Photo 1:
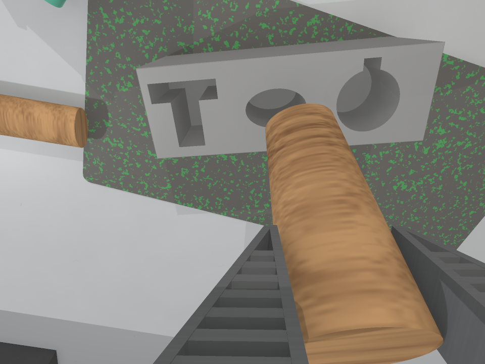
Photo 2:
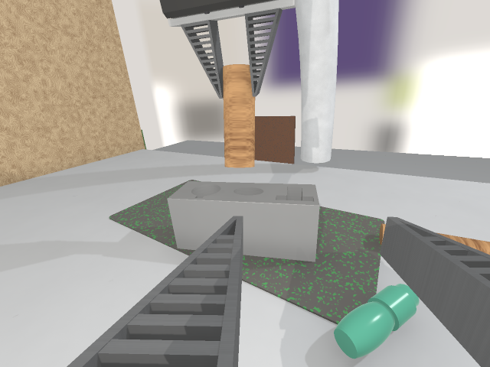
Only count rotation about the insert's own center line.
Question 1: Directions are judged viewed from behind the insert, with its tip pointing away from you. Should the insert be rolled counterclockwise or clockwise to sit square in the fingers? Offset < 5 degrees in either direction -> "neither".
clockwise

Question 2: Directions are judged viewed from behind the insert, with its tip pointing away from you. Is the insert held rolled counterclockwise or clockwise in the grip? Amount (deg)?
counterclockwise, 16.4 degrees

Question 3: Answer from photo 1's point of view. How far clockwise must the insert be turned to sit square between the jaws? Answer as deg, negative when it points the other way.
16.4

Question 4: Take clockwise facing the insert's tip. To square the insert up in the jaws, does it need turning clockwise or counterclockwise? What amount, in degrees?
counterclockwise, 16.4 degrees
